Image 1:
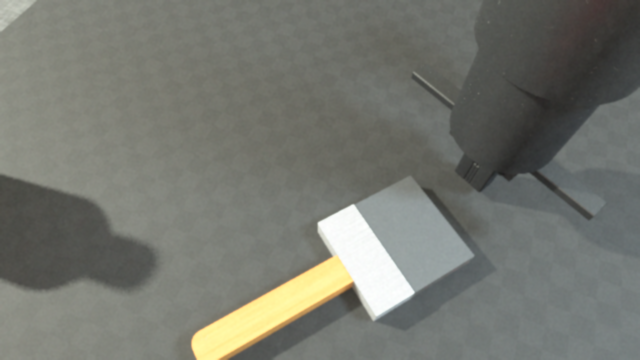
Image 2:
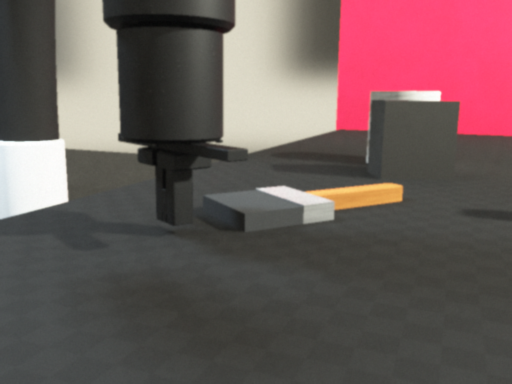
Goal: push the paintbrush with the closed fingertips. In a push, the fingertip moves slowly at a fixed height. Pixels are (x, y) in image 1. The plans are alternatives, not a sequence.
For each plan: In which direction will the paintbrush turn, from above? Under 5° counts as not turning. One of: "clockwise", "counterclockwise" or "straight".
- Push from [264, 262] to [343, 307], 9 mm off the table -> counterclockwise
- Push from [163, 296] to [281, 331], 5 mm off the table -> counterclockwise
